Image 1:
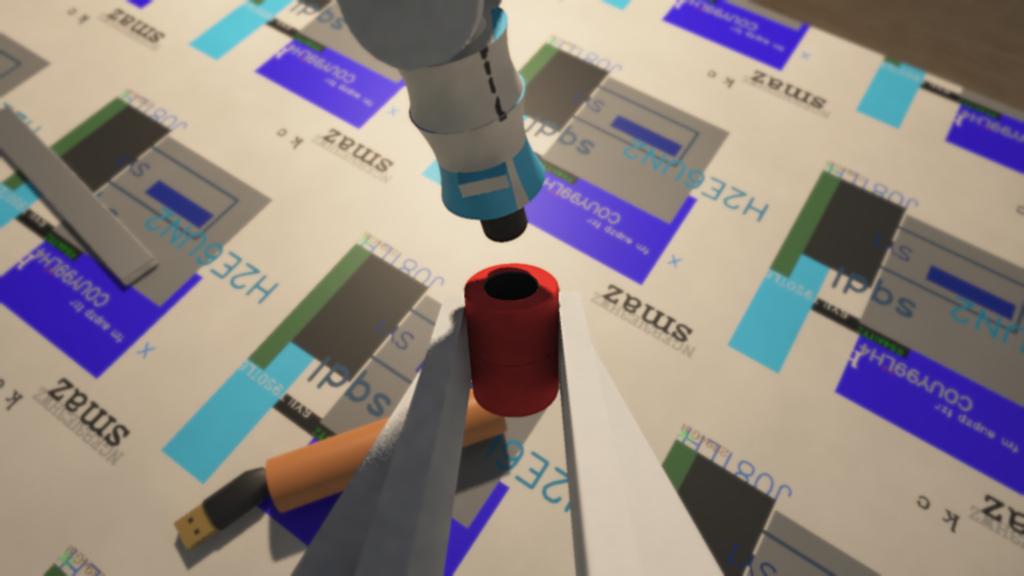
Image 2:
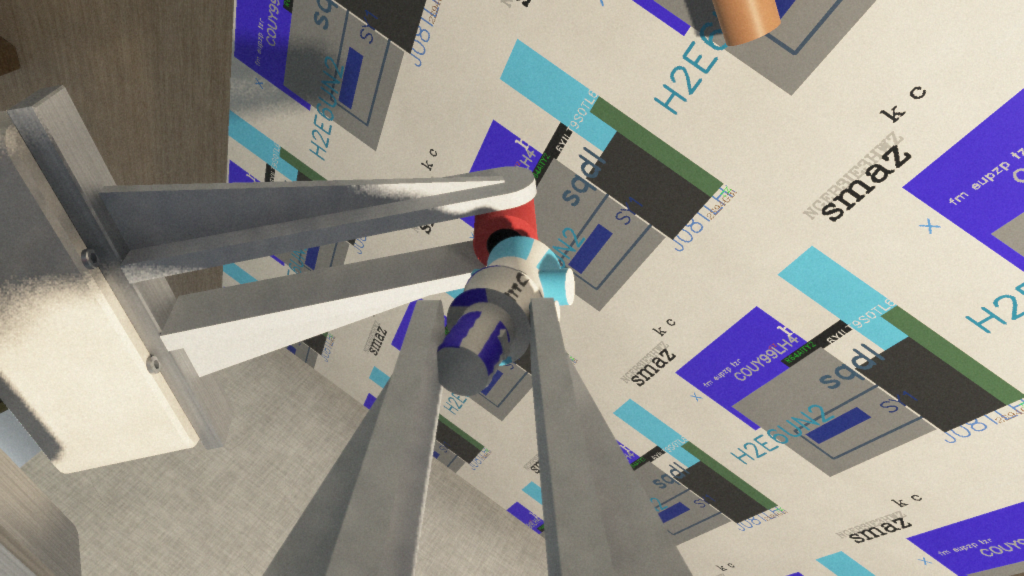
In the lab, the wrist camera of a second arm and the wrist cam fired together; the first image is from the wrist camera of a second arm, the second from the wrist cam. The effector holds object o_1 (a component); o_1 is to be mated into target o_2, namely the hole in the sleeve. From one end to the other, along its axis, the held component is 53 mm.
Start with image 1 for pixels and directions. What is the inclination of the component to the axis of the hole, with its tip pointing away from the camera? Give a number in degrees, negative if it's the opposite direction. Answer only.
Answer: 16

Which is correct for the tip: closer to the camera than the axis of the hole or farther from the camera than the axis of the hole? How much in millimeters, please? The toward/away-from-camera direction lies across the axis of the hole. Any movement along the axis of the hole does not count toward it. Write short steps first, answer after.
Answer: Image 1: tip at [506, 227], hole at [511, 285]
Image 2: tip at [534, 255], hole at [505, 245]
Let g be the gap along the axis, d the offset away from image 1's camera, and s the offset to the right in image 1
s ≈ -0.4 mm
In image 1 it looks 10.6 mm out along the axis: 0.85 g + 0.52 d = 10.6
In image 2 it looks 7.2 mm across the axis (right is positive): 0.99 d + 0.16 s = 7.2
Solving: g = 8.0 mm, d = 7.3 mm
Final answer: farther, 7.3 mm
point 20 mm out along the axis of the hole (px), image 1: [506, 180]
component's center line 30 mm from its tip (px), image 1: [460, 80]
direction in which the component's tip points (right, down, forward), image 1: [0.21, 0.65, 0.73]
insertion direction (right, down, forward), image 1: [0.04, 0.85, 0.52]
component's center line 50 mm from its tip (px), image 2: [466, 361]
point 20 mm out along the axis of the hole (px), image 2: [506, 289]
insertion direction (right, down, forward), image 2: [-0.02, -0.57, 0.82]
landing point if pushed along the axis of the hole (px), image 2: [533, 239]
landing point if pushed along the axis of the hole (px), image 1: [507, 265]

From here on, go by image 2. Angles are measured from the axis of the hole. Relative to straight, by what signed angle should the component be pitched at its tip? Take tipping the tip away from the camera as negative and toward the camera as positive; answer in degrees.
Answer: +9°

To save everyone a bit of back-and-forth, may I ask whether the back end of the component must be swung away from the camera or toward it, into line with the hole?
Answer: Away

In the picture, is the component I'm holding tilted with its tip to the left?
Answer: No

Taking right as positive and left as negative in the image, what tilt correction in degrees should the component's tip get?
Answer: -17°
